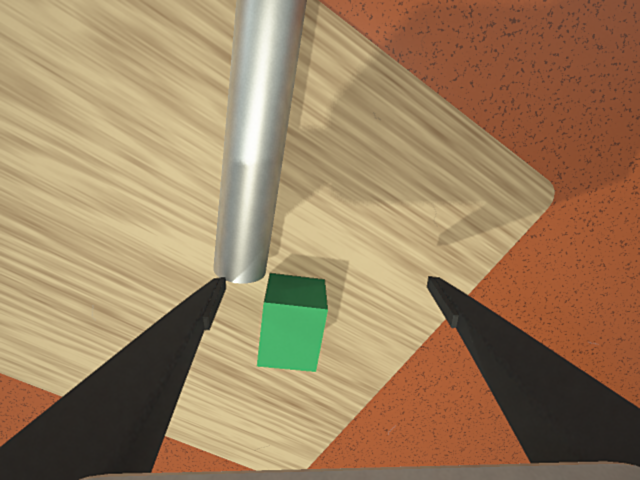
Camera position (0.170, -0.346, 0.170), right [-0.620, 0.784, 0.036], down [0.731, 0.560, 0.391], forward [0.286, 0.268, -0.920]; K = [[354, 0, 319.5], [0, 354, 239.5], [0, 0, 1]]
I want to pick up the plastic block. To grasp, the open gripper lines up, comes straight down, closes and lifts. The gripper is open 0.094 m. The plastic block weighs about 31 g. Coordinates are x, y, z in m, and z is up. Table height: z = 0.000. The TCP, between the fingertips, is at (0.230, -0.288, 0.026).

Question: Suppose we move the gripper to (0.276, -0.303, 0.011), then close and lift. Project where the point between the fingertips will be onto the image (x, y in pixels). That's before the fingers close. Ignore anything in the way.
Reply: (249, 313)

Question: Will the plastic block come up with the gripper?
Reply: Yes.
